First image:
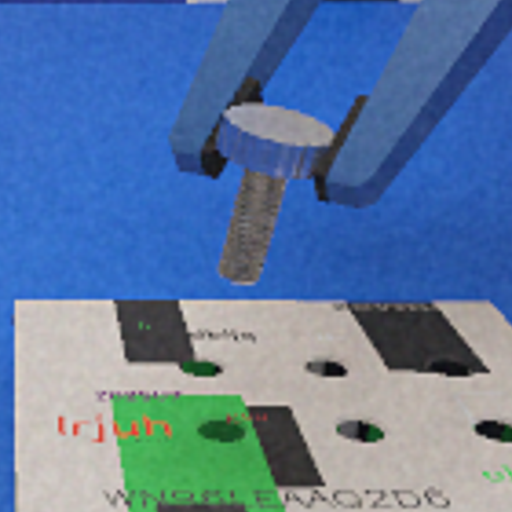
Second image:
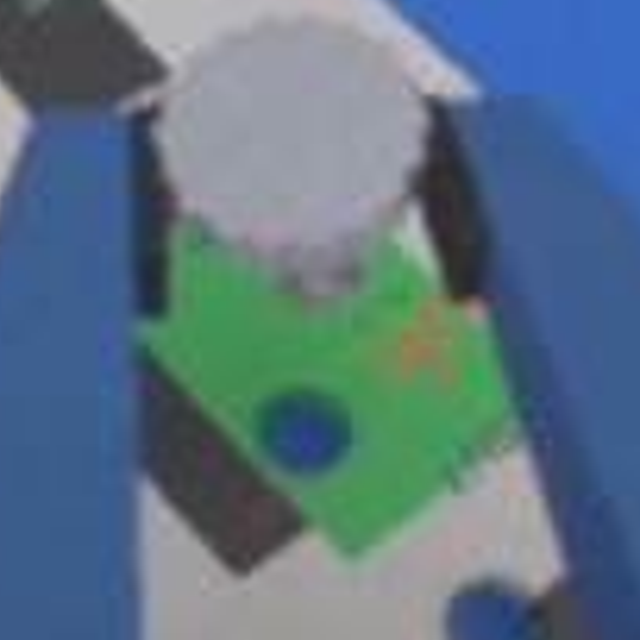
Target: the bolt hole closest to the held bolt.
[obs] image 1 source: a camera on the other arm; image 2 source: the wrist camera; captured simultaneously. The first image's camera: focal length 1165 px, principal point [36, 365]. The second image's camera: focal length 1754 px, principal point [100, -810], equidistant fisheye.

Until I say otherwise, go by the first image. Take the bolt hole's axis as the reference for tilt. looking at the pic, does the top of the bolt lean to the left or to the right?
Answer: right
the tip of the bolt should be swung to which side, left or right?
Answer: right
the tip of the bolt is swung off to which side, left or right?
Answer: left
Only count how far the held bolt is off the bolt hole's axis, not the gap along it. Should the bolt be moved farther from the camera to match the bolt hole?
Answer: Yes
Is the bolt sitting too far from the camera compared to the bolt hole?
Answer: No
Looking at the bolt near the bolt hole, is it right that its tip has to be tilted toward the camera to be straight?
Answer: Yes
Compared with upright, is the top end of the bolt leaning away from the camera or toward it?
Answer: toward
